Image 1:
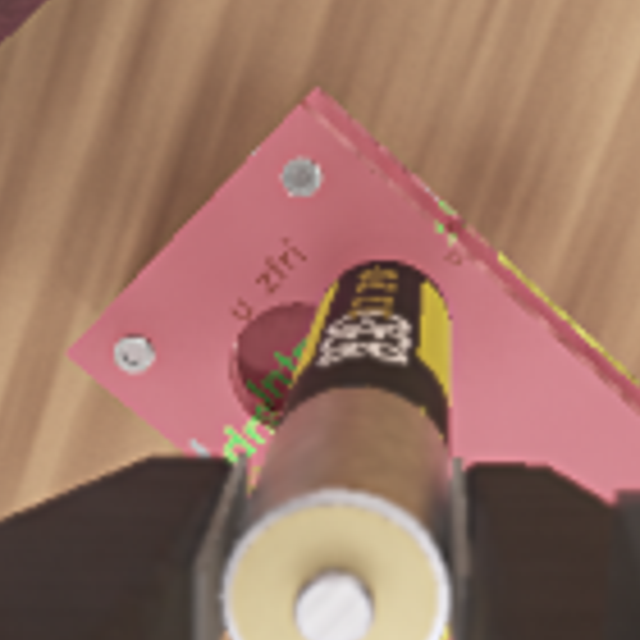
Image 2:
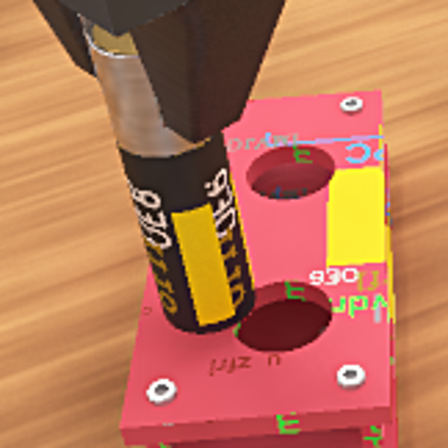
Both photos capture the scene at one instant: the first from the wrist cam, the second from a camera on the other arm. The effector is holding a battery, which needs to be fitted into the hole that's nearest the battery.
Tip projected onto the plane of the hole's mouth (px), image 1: [384, 316]
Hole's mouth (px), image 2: [282, 315]
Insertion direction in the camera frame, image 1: [-0.04, -0.19, 0.98]
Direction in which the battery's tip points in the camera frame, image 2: [0.04, 0.76, 0.65]
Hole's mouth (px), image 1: [299, 369]
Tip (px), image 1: [384, 321]
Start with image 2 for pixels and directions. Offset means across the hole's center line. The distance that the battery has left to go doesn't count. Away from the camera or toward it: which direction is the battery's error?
Away from the camera.
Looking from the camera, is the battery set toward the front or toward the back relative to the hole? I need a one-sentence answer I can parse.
It is set toward the back.
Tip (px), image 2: [210, 302]
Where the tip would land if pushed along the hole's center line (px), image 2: [212, 309]
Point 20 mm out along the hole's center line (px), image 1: [270, 454]
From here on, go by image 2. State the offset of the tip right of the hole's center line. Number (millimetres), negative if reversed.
-10
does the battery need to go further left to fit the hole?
no
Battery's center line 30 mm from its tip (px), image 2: [173, 148]
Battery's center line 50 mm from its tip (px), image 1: [335, 601]
